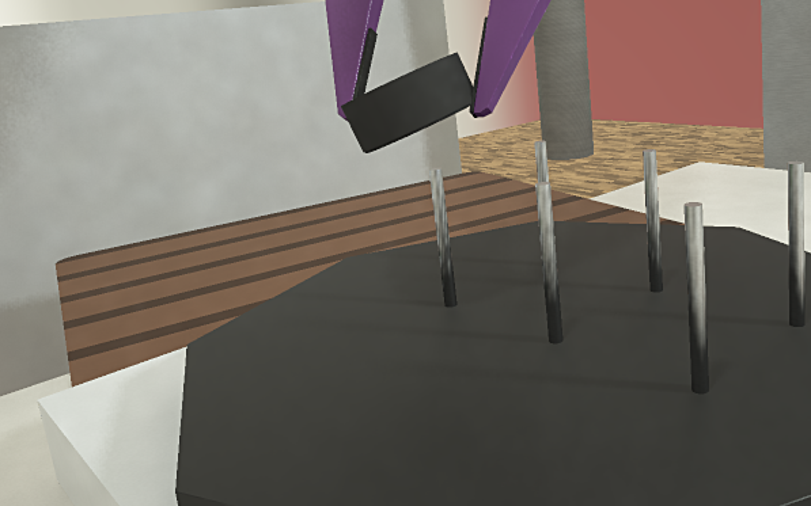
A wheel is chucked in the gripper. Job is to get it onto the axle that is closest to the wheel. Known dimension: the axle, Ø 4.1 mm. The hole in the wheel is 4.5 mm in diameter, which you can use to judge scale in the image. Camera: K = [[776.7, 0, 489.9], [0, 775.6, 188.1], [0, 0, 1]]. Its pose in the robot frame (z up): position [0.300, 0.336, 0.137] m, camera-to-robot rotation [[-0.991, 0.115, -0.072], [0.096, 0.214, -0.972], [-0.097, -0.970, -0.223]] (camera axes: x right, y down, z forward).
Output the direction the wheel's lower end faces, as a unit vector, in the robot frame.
[-0.32, 0.09, -0.94]
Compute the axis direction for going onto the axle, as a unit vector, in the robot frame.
[0.00, 0.00, -1.00]
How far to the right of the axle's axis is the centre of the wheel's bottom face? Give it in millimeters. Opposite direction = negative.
-2.6
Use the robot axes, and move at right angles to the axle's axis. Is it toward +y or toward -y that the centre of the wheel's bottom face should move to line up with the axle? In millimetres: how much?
Unclear from this view: probably between 11.0 mm -y and 1.0 mm -y. A closer look or another angle would help.
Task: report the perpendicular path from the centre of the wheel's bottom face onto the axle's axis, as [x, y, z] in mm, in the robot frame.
[-2.6, -2.7, 0.0]
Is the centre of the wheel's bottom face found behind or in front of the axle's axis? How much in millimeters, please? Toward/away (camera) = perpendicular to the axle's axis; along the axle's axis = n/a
Hard to tell from this view: somewhere between 10.0 mm in front and 0.0 mm. A closer look or another angle would help.
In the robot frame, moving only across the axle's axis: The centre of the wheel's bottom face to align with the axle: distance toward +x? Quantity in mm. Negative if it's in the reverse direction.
-2.6
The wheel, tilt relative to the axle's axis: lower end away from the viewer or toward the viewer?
toward
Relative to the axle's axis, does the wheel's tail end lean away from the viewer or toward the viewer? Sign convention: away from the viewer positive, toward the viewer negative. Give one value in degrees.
+6
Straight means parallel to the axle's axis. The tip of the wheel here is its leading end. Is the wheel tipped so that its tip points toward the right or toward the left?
Its tip points toward the right.
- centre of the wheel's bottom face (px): (422, 127)
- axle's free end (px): (435, 168)
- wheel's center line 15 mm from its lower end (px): (400, 82)
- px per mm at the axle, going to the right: 3.2
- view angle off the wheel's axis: 88°
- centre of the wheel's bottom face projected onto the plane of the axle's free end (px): (427, 171)
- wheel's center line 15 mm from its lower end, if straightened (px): (416, 78)
